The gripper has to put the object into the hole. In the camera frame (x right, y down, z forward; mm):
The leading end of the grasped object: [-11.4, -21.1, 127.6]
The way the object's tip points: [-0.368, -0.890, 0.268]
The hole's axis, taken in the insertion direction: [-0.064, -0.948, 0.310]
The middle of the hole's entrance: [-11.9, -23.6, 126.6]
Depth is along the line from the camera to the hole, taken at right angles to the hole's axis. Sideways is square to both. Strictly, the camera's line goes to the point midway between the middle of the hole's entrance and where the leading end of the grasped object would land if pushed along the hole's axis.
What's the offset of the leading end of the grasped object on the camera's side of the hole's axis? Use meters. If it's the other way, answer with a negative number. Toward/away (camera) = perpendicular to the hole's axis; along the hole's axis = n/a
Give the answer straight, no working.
-0.002
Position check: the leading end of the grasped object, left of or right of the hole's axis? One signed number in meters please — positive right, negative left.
+0.001
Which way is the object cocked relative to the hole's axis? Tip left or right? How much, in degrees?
Left, 18 degrees
